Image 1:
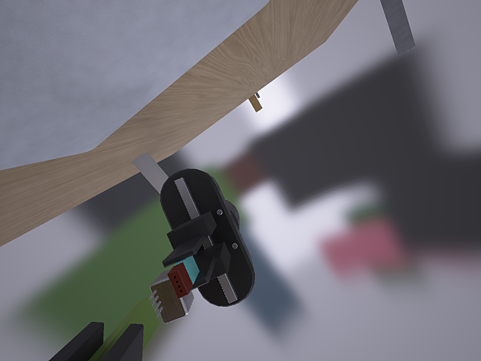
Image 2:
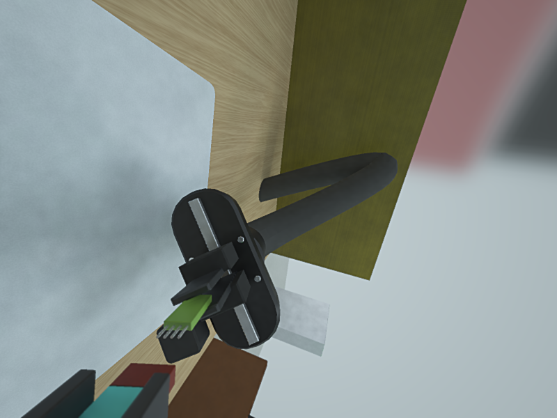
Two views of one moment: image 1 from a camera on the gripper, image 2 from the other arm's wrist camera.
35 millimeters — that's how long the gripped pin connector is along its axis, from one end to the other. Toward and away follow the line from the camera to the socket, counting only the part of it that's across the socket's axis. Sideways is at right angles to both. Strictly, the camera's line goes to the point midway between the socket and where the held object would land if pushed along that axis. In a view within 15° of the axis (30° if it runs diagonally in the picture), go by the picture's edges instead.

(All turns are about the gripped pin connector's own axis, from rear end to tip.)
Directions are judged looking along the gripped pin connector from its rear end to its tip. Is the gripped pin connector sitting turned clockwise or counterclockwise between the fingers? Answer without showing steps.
Counterclockwise
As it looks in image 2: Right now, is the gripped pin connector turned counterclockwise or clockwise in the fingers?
Clockwise
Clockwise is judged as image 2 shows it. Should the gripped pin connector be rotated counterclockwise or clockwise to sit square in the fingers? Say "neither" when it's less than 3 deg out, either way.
Counterclockwise
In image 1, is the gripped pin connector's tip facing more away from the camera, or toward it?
Away
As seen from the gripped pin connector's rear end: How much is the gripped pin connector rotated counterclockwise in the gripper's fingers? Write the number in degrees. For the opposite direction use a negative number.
25
